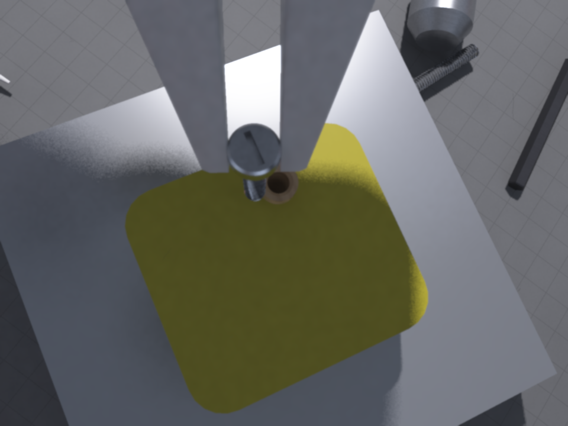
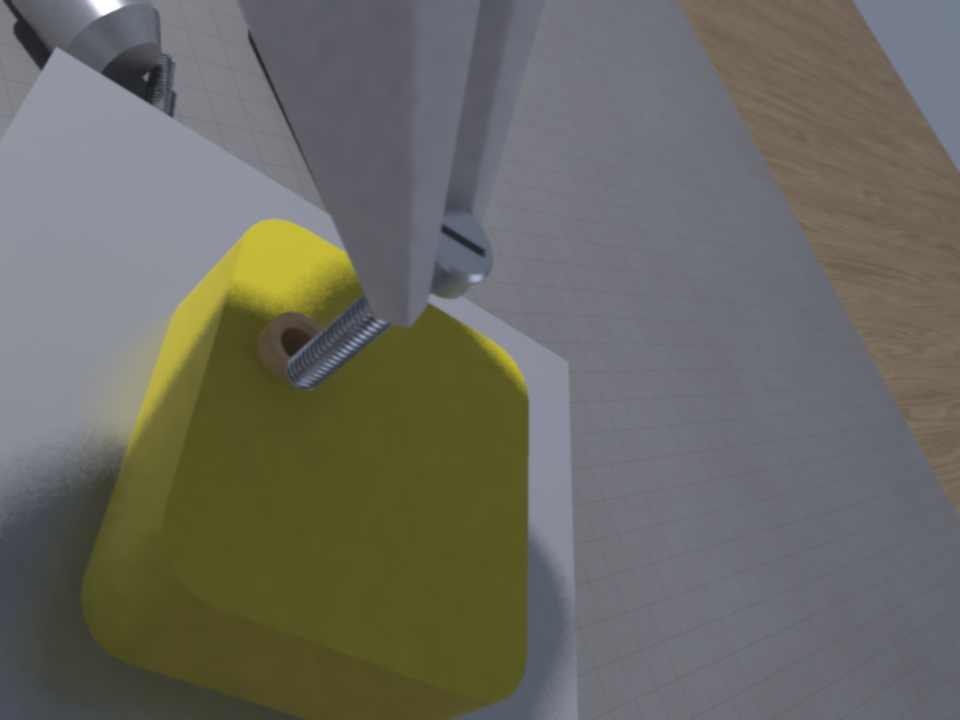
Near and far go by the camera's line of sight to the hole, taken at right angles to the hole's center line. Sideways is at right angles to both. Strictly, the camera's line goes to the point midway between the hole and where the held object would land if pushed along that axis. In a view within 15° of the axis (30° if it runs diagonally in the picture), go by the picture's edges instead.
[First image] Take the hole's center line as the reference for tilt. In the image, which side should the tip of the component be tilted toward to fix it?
Left
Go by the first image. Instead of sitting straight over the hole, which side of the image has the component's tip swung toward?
Right
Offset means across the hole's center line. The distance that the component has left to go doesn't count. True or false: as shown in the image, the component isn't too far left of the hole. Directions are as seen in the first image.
False
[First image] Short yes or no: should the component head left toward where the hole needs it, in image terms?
No
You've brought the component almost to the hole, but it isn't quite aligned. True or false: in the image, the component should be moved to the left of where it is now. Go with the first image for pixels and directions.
False
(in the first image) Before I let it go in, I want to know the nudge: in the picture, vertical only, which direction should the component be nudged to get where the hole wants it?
Up
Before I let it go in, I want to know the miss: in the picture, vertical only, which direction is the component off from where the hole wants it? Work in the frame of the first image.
Down
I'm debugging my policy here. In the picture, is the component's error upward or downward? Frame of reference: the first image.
Downward
